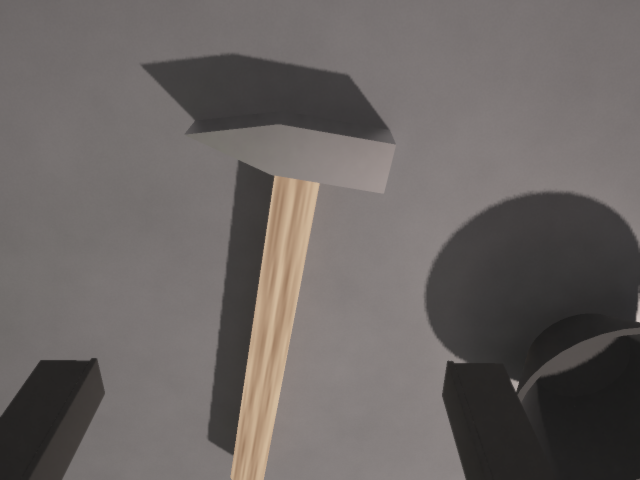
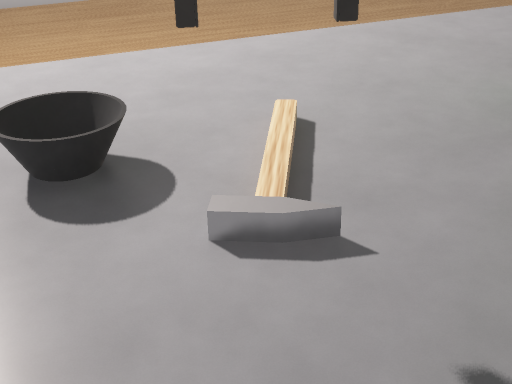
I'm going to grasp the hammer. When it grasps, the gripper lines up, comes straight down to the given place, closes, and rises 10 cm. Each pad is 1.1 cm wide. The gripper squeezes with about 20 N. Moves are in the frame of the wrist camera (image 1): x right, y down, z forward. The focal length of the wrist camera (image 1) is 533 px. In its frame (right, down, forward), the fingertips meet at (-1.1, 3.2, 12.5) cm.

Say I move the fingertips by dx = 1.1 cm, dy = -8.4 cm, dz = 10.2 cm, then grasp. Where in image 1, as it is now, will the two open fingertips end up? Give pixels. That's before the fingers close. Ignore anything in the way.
(226, 116) and (414, 118)

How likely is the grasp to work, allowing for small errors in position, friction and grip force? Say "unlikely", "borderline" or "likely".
unlikely
